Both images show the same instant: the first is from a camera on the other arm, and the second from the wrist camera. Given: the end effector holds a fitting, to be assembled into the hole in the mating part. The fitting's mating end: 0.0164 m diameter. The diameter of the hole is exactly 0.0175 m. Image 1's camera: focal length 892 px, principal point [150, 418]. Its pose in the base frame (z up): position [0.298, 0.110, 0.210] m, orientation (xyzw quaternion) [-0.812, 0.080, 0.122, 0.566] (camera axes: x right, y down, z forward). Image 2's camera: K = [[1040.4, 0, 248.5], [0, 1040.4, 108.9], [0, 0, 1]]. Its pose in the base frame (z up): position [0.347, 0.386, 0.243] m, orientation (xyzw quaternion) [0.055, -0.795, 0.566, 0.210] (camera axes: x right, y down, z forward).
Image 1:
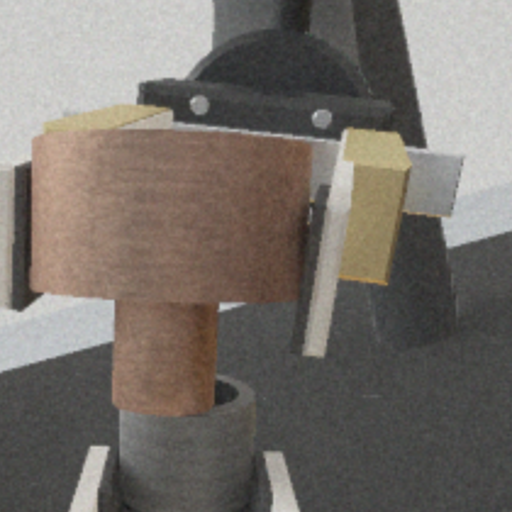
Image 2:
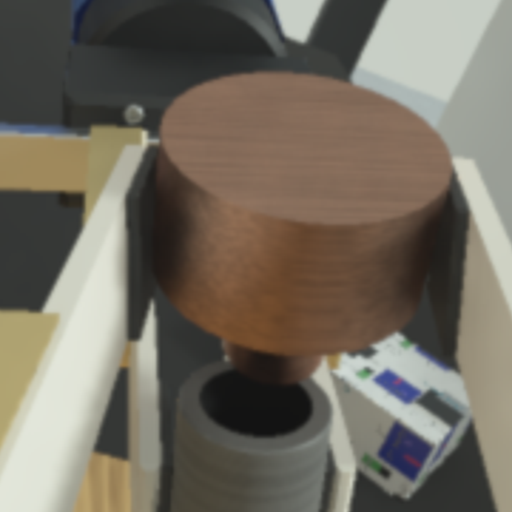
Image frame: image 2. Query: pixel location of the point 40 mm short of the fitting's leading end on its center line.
[306, 140]
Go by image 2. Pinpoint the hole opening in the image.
[256, 400]
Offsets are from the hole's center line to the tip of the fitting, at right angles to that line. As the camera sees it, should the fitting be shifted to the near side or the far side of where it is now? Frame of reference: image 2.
the near side
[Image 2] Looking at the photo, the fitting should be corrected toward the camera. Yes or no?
Yes
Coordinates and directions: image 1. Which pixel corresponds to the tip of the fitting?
[162, 405]
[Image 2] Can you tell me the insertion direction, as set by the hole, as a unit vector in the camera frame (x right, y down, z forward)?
[-0.10, 0.93, 0.34]
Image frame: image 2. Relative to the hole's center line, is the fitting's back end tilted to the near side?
yes
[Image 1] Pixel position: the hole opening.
[188, 390]
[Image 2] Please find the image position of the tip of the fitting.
[273, 351]
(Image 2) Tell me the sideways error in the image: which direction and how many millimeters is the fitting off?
Right, 1.6 mm
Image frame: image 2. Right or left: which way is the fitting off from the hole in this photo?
It's off to the right.
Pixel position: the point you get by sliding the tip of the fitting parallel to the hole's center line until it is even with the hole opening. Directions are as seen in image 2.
[272, 357]
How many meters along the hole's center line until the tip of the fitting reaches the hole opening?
0.0013 m
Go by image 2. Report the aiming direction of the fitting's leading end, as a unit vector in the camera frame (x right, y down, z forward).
[-0.11, 0.87, 0.48]
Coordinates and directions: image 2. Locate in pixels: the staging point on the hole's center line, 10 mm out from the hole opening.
[263, 344]
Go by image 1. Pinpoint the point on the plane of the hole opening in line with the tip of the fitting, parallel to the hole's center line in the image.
[162, 413]
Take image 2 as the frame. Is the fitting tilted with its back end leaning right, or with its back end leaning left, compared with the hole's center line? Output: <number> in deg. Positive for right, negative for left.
+1
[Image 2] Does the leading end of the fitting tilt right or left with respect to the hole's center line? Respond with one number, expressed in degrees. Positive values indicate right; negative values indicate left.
-1
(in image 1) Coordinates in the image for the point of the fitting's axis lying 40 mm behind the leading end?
[172, 146]
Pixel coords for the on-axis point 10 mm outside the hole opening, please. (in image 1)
[190, 334]
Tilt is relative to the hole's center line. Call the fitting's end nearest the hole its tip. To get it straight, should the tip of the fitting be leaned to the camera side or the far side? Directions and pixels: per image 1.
Lean it 9° to the far side.
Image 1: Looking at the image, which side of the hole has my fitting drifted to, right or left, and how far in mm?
Left, 4.1 mm
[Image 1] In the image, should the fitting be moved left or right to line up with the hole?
Right
